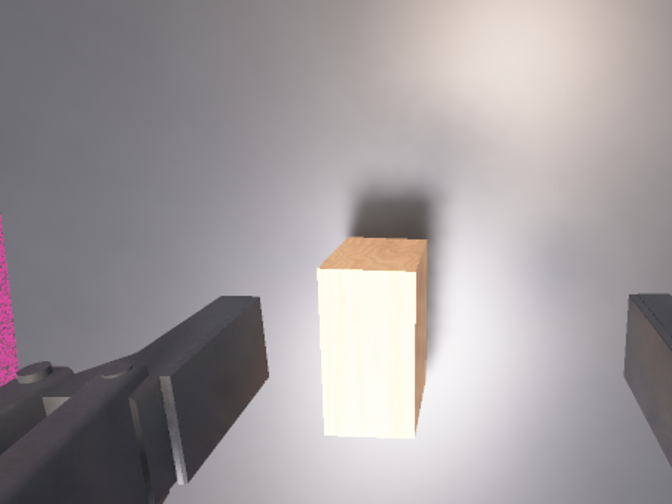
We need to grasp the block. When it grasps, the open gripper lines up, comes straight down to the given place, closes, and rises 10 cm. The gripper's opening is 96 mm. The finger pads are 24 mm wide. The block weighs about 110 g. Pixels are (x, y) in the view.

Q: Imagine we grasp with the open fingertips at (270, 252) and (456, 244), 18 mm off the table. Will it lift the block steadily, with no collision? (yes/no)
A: yes
